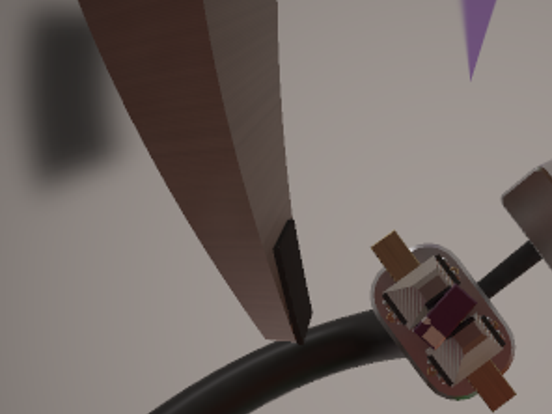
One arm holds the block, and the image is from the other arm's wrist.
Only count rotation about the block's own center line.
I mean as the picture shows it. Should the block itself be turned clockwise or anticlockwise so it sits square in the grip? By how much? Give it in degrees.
clockwise, 11.6°

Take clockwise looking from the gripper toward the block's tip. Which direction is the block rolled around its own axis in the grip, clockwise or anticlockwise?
clockwise

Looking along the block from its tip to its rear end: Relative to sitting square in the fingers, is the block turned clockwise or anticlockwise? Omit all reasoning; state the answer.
anticlockwise

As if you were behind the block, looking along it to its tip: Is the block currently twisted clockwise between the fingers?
yes
